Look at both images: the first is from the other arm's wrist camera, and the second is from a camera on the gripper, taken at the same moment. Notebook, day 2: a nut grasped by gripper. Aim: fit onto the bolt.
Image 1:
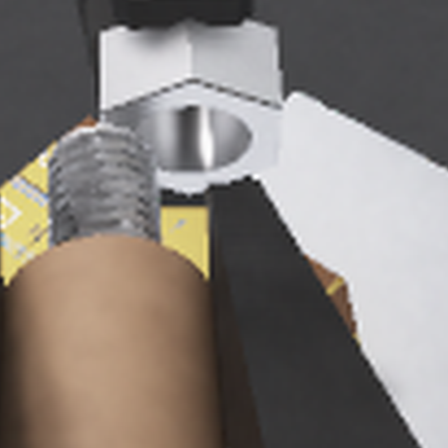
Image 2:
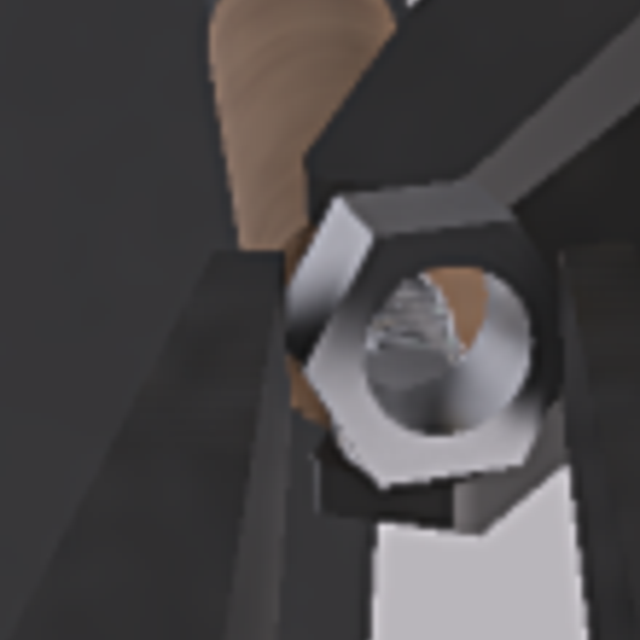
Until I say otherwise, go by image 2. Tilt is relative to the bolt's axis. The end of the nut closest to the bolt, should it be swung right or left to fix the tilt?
It should be swung right.
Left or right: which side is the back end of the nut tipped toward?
Right
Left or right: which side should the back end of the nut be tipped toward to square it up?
Left
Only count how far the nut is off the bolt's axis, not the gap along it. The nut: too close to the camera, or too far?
Too close
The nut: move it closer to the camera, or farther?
Farther
